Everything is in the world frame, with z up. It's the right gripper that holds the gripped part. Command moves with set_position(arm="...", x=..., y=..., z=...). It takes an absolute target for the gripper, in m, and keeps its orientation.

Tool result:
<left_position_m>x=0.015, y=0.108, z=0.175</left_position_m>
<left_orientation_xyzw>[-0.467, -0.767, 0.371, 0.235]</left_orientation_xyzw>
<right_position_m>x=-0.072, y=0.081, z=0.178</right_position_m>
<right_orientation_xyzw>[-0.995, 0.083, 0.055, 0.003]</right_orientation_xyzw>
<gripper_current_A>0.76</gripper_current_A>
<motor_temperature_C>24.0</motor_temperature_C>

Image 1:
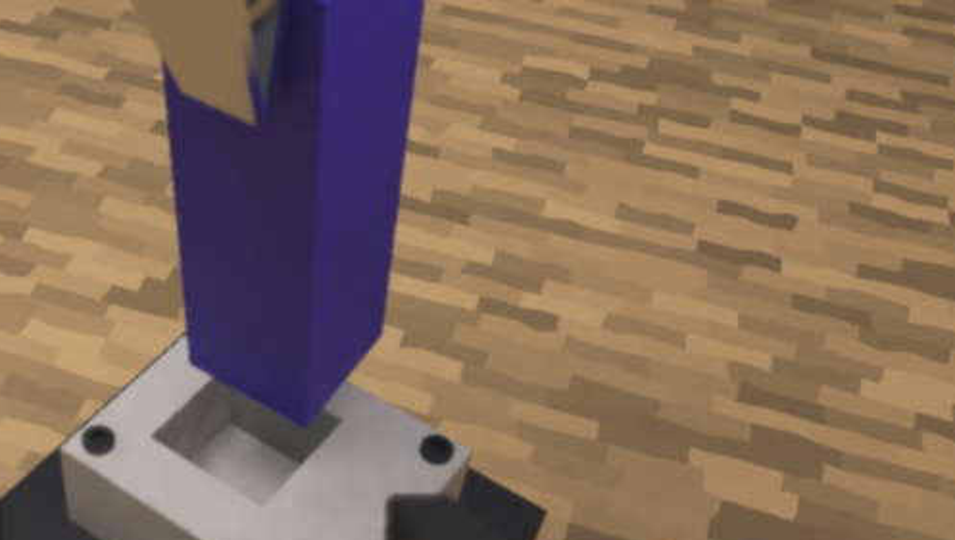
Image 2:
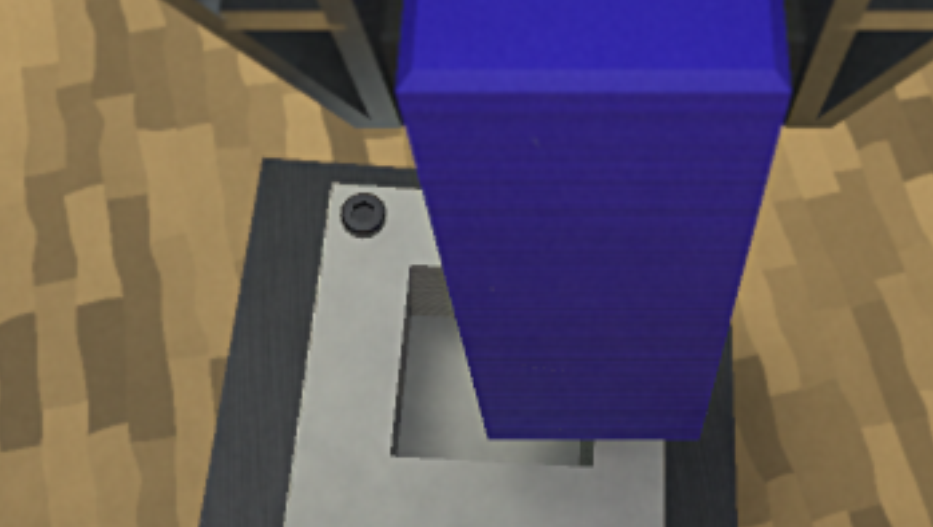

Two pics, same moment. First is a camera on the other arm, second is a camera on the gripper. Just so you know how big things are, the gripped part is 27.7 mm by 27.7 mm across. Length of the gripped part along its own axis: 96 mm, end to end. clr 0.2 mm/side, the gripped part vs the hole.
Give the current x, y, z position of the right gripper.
x=-0.072, y=0.081, z=0.178
